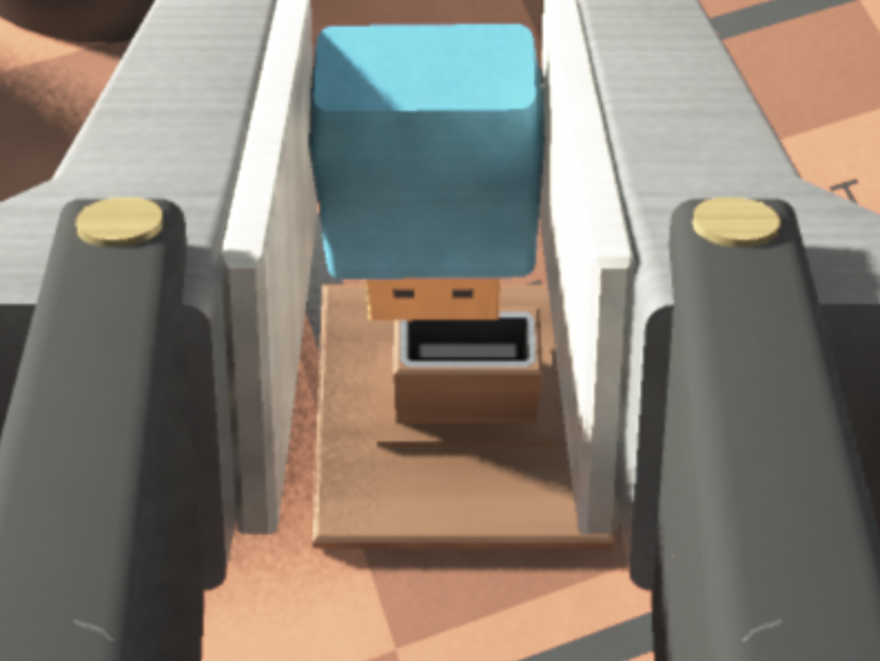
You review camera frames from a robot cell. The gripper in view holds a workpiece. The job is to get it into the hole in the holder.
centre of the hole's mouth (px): (467,338)
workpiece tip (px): (434,298)
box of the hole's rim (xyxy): [406, 316, 529, 361]
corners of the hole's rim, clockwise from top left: (406,316), (528,316), (529,361), (406,361)
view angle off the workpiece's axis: 26°
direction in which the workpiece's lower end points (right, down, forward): [0.02, 0.57, 0.82]
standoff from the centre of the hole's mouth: 14 mm
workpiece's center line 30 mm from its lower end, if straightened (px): (435,126)
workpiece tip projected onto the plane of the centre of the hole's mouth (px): (434,360)
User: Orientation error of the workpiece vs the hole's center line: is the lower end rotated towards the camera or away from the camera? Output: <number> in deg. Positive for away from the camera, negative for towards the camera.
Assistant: 1
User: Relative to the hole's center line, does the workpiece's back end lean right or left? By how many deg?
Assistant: left, 1°
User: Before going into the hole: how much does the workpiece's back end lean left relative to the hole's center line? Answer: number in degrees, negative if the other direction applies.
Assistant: 1
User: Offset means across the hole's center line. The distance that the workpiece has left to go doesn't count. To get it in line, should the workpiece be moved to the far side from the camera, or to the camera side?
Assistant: To the far side from the camera, 2 mm.
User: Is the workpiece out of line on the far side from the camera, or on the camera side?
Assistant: On the camera side, 2 mm.
